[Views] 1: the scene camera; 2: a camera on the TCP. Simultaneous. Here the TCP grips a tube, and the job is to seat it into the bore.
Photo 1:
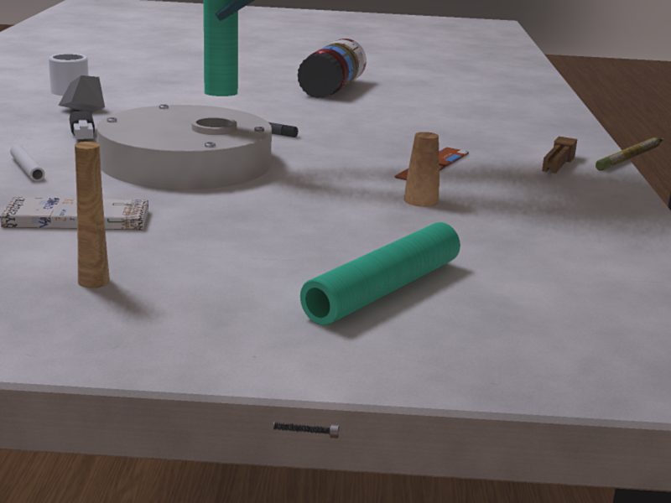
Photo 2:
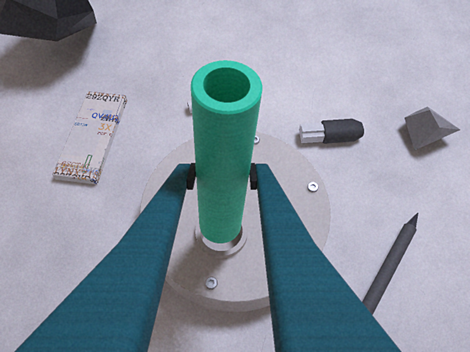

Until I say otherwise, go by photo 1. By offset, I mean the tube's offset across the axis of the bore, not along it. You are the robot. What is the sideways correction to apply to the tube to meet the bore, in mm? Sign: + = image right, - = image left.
-4.0 mm
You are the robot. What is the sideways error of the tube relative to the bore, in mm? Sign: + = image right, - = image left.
+4.0 mm
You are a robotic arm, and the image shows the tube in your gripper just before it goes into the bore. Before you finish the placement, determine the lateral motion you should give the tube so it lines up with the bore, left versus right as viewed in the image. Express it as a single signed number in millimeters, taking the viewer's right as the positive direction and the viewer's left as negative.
-4.0 mm
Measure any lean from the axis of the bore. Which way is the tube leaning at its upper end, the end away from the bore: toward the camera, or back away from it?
Back away from it
